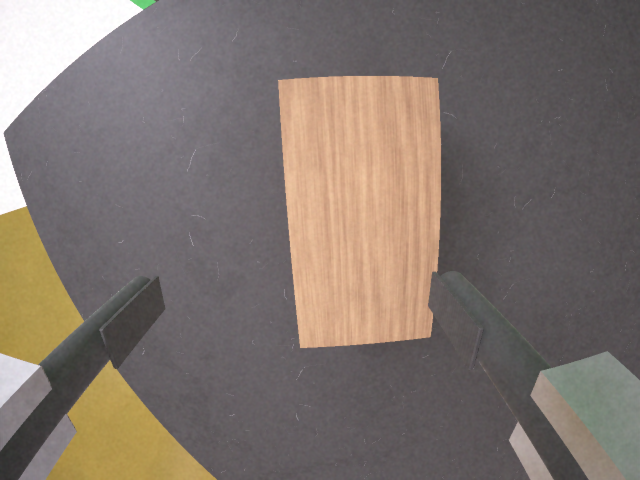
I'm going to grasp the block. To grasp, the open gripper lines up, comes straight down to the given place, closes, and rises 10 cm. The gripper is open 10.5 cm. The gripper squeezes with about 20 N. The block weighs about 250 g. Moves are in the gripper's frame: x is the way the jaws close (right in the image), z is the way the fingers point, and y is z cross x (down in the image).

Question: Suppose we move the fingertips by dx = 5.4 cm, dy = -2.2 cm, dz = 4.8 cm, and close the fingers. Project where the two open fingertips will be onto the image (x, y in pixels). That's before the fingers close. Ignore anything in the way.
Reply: [299, 208] and [494, 207]

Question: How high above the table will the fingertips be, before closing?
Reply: 2.7 cm

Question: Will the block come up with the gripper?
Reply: No.

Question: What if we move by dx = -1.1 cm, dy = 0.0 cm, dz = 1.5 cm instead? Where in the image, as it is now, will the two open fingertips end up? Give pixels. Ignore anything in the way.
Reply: [155, 277] and [393, 274]

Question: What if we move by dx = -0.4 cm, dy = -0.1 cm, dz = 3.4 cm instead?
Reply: [183, 260] and [399, 256]

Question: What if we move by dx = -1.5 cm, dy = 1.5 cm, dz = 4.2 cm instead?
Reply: [174, 283] and [372, 281]

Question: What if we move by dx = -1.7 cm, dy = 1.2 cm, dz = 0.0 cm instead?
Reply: [135, 317] and [384, 319]

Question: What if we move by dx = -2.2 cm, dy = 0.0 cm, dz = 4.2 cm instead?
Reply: [159, 257] and [358, 254]

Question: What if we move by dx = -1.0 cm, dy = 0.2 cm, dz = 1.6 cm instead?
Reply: [158, 281] and [393, 278]

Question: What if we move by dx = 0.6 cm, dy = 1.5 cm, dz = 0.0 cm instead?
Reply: [183, 325] and [439, 320]
